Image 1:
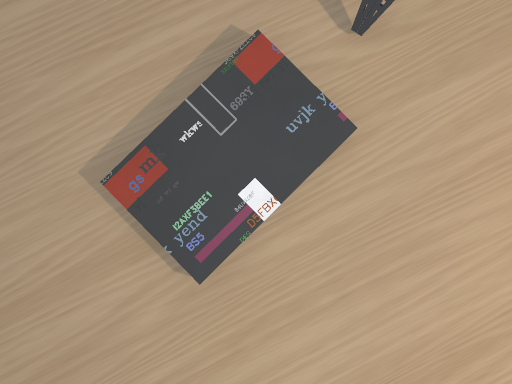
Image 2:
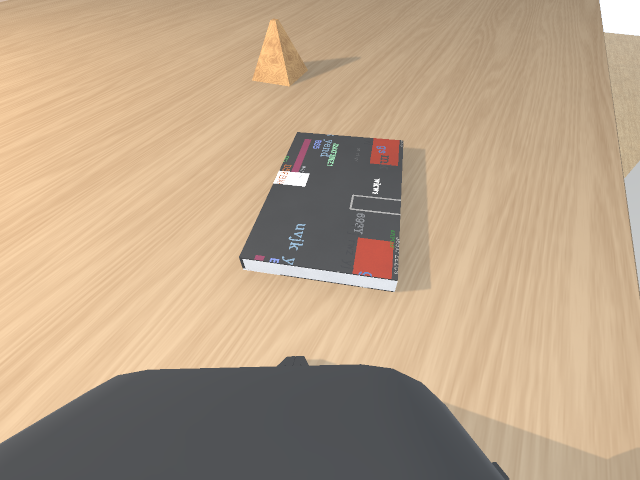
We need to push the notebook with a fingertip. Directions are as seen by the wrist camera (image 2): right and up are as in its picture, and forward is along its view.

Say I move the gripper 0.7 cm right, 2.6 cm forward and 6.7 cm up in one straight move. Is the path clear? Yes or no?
Yes

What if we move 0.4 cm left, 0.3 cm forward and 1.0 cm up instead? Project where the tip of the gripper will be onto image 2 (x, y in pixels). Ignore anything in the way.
(288, 338)
